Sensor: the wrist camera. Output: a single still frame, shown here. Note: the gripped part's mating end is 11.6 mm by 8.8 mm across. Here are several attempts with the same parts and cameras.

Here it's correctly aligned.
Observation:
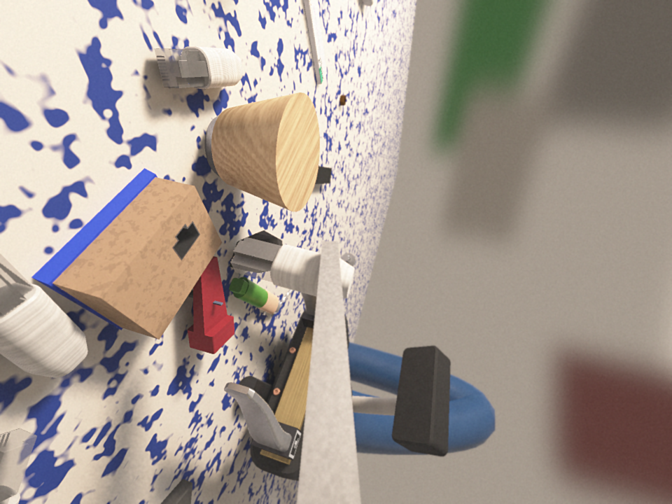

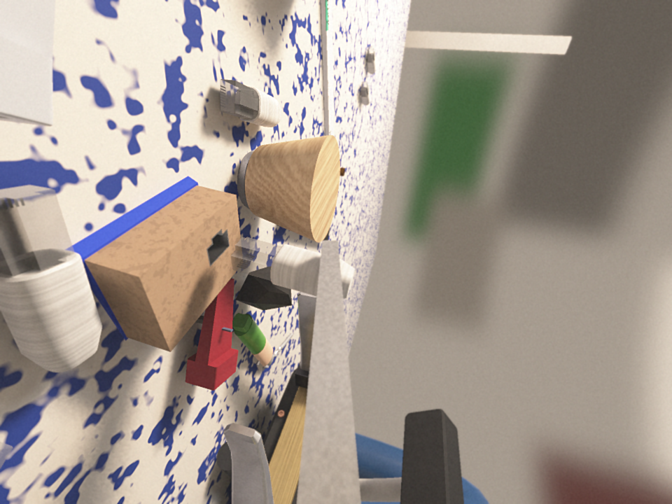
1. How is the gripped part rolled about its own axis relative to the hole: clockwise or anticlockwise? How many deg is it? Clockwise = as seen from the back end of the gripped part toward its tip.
0°

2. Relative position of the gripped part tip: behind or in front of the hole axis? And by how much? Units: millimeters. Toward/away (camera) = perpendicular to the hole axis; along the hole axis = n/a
0 mm

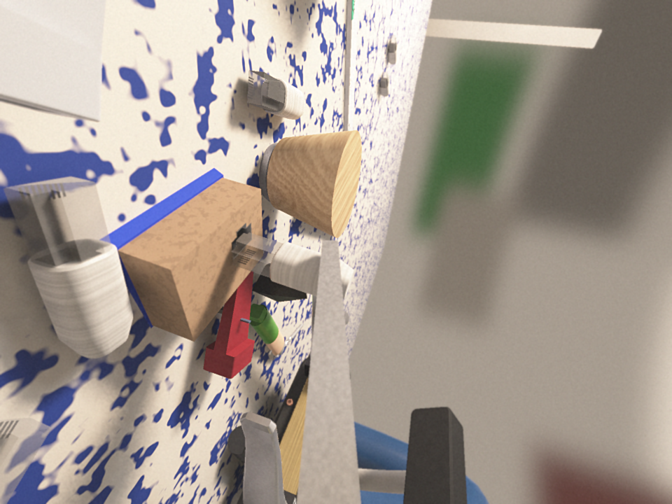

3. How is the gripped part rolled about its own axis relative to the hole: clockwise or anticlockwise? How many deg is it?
2° anticlockwise

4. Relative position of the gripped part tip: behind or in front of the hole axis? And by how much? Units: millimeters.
1 mm in front

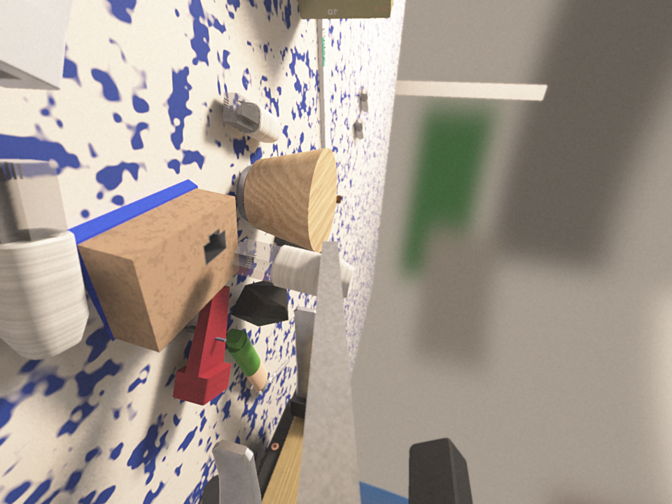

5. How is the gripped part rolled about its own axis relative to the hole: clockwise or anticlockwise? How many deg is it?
23° anticlockwise

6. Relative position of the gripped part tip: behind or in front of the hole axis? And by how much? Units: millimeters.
3 mm behind

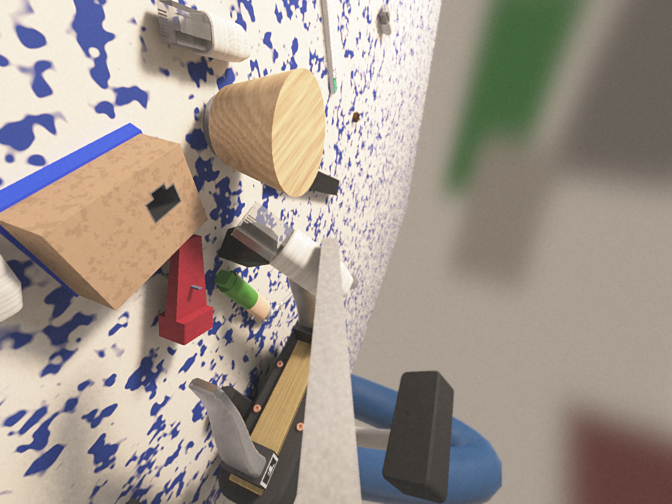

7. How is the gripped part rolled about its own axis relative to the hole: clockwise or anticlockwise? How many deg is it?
10° anticlockwise

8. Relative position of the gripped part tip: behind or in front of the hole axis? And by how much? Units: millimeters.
1 mm in front

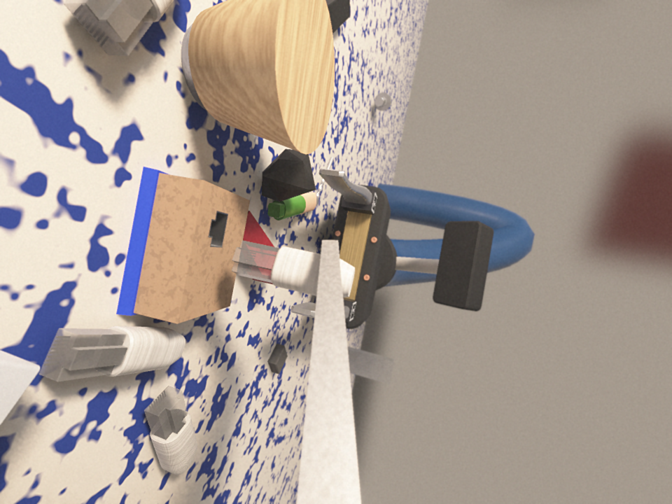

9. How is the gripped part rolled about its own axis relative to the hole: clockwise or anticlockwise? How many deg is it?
17° clockwise

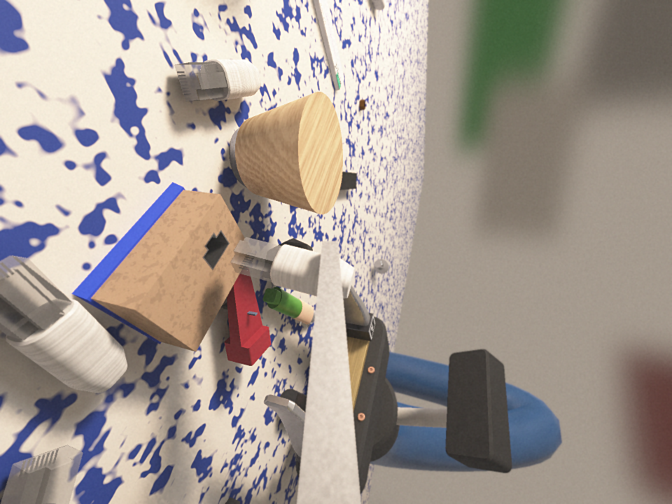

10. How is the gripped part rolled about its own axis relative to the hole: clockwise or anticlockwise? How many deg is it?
0°

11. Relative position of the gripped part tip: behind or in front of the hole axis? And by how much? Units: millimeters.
0 mm

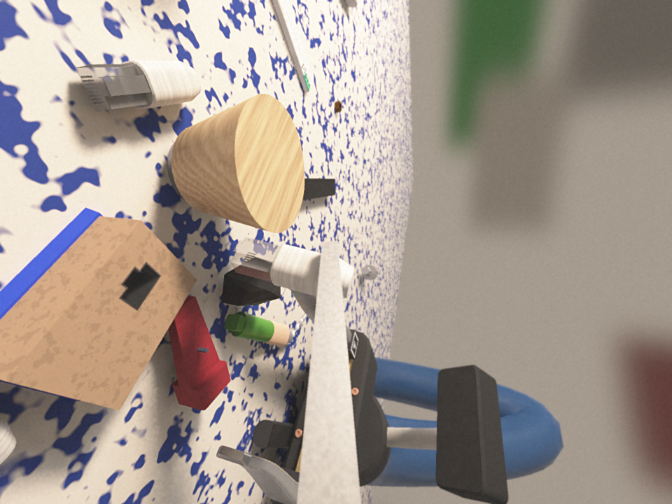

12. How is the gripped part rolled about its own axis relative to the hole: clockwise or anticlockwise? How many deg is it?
0°

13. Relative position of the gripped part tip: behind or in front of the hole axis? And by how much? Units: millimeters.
19 mm behind
